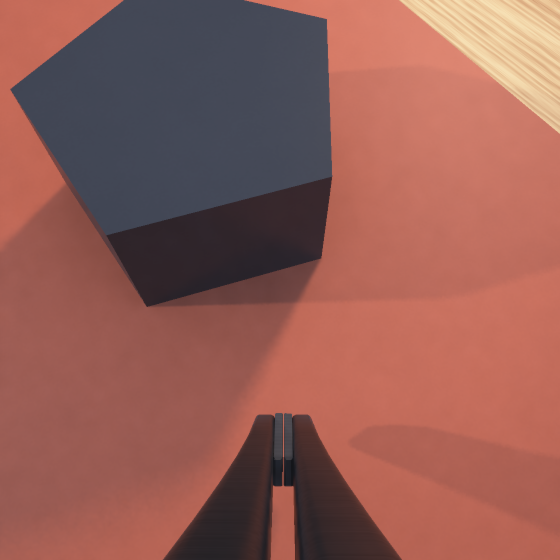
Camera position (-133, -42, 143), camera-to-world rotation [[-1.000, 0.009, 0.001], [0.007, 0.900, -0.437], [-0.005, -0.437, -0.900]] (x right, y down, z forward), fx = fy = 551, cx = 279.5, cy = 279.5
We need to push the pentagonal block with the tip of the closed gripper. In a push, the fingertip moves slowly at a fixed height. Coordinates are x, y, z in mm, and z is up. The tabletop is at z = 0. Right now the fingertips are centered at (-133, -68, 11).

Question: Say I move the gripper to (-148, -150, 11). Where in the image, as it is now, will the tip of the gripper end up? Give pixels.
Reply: (328, 147)

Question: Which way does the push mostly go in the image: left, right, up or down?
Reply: up

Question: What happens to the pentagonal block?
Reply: It slides, and turns counterclockwise by about 35° (seen from above).

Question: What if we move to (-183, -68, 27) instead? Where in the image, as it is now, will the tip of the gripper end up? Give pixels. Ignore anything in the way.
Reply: (519, 408)
